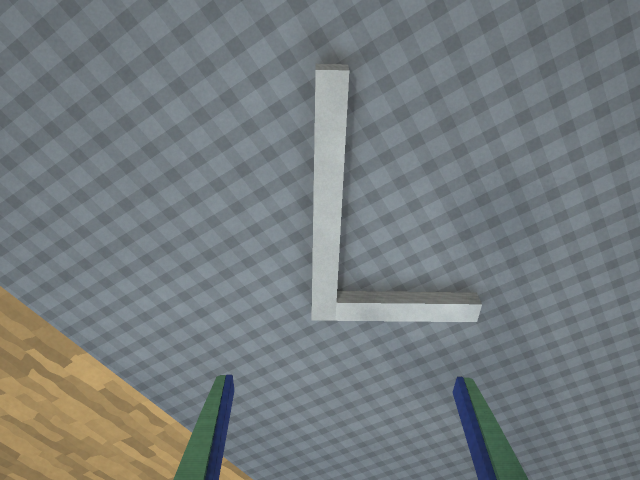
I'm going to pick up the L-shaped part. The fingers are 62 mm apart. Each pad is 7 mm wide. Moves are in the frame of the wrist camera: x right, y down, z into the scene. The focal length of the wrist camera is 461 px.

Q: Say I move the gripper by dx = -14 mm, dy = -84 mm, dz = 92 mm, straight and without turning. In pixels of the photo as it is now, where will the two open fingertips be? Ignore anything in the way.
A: [239, 147] and [368, 149]

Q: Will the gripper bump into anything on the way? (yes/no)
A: no

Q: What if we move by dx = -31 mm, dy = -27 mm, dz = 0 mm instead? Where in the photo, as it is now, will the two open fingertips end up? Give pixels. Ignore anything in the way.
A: [123, 286] and [344, 288]

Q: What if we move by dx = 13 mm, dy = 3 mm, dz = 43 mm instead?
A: [290, 354] and [455, 356]

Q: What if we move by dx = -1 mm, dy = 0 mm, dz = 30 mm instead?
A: [248, 355] and [427, 356]

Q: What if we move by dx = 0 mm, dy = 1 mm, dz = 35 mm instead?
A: [252, 353] and [425, 355]

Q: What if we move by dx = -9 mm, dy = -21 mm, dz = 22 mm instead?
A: [220, 295] and [408, 298]

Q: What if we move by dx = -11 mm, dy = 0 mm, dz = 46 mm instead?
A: [228, 344] and [391, 346]

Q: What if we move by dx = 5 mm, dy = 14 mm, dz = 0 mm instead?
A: [253, 431] and [473, 433]

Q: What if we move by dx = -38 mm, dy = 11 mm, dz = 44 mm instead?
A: [155, 374] and [320, 376]
